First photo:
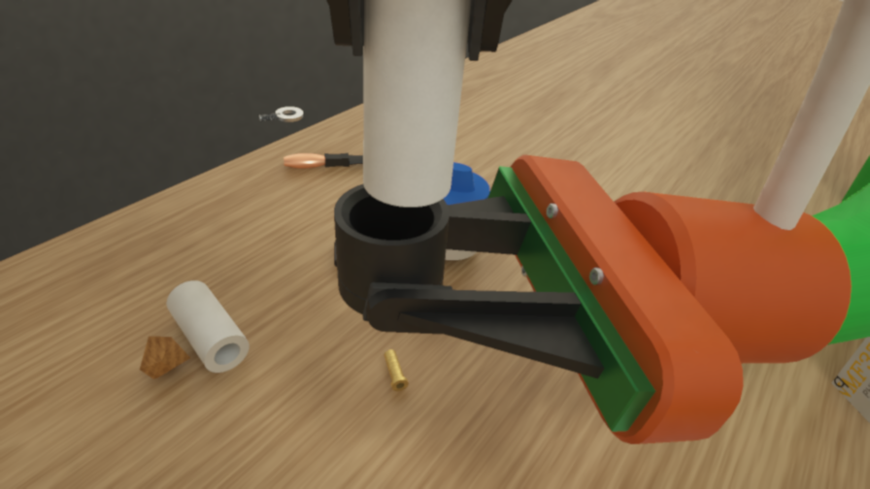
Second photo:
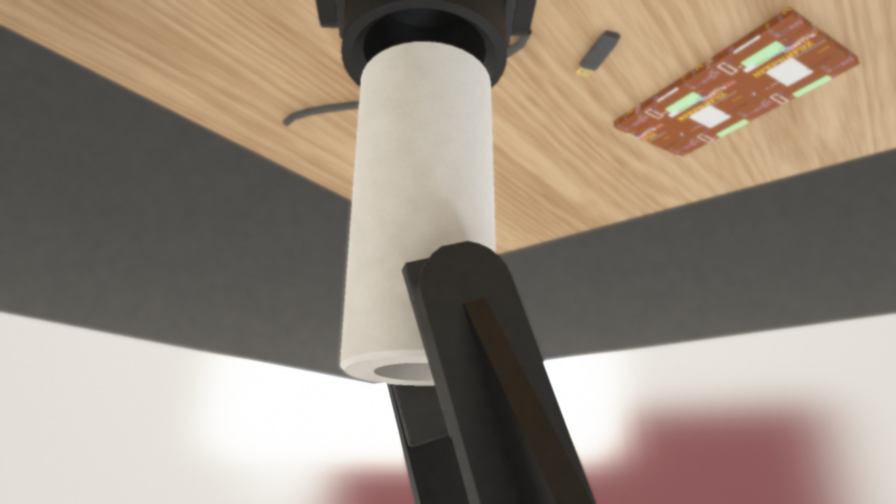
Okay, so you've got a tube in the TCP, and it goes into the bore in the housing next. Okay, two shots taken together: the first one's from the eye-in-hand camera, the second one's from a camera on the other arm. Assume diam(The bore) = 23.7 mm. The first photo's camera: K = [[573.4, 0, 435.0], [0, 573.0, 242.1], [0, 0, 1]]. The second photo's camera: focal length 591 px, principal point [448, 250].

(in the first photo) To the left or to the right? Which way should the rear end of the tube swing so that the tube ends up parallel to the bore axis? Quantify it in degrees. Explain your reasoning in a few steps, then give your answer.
Leading end at [407, 182]
30 mm back along its center line: [413, 73]
If it were straight, that would be at [410, 73]
The difference has a component of 2.8 px to the right
At about 4.26 px/mm, that's 2.8 / 4.26 = 0.7 mm
Its rear end leans asin(0.7 / 30) = 1° that way, so its leading end points to the left
So: Left, 1°

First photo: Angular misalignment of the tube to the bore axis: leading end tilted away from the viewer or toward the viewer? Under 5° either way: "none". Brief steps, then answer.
Leading end at [407, 182]
30 mm back along its center line: [413, 73]
If it were straight, that would be at [410, 73]
The difference has a component of 0.2 px away from the viewer
At about 1.61 px/mm, that's 0.2 / 1.61 = 0.1 mm
Its rear end leans asin(0.1 / 30) = 0° that way
So: none

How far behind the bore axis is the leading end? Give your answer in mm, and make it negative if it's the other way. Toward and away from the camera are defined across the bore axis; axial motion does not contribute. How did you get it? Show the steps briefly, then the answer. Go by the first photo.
The first photo: leading end at [407, 182], bore at [392, 210]
The second photo: leading end at [426, 87], bore at [424, 61]
Let g be the gap along the axis, d the offset away from the first photo's camera, and s the offset to the right in the first photo
s ≈ 3.9 mm
In the first photo it looks 7.5 mm out along the axis: 0.82 g + 0.57 d - 0.01 s = 7.5
In the second photo it looks 0.4 mm across the axis (right is positive): -0.98 d + 0.19 s = 0.4
Solving: g = 9.0 mm, d = 0.3 mm
So: 0.3

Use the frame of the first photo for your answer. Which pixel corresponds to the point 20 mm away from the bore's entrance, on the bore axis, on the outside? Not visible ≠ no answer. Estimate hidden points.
[393, 145]

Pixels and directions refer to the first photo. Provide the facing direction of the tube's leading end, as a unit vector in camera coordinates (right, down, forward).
[-0.08, 0.79, 0.61]

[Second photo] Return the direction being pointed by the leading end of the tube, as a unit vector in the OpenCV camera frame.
[0.00, -0.92, 0.38]

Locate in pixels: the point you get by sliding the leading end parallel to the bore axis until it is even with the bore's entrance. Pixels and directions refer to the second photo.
[426, 47]

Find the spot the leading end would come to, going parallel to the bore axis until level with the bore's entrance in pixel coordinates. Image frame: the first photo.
[406, 209]
